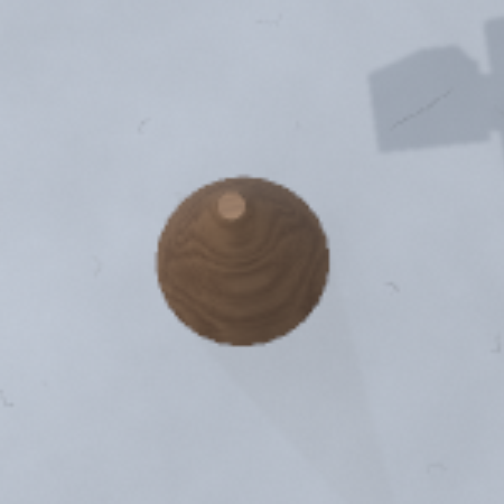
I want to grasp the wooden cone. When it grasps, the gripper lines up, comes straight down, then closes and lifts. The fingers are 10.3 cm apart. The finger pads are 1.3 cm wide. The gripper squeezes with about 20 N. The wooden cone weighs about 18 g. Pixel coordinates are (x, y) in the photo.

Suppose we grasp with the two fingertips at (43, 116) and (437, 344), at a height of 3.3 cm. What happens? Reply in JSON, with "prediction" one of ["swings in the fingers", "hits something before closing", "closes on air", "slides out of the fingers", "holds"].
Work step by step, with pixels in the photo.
Way in: clear.
The fingers overlap it by 1.9 cm from their tips.
Width at the pads: 1.9 cm
Once gripped, the pads press on it about 20° from head-on.
Weight: about 18 g
Center of mass: (240, 246), 0.0 cm horizontally from the middle of where it's gripped
The pads can hold that.
Answer: {"prediction": "holds"}
